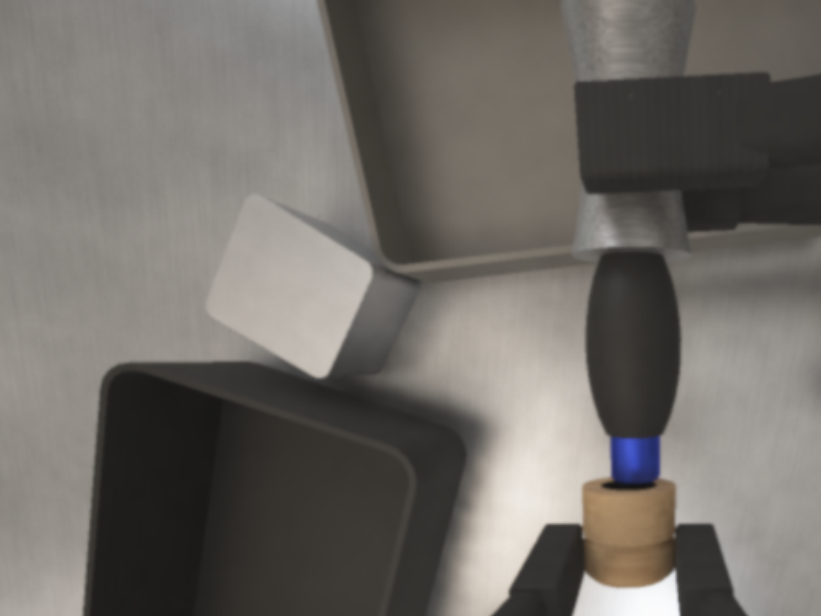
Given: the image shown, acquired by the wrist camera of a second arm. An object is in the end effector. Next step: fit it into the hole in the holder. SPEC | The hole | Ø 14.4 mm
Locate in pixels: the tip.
(635, 477)

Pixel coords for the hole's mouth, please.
(629, 484)

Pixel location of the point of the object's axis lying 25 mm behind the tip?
(634, 377)

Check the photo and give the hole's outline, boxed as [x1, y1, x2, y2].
[600, 479, 657, 491]

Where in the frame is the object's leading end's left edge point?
(612, 477)

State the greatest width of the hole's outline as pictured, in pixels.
56

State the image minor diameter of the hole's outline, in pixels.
12

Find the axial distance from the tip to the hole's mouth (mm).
1.7

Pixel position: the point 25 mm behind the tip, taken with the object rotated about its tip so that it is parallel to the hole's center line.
(634, 377)

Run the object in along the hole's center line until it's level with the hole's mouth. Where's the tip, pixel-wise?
(635, 483)

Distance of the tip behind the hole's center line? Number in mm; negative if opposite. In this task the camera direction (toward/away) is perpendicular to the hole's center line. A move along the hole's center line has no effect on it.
1.3

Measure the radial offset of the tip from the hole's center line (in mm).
2.1
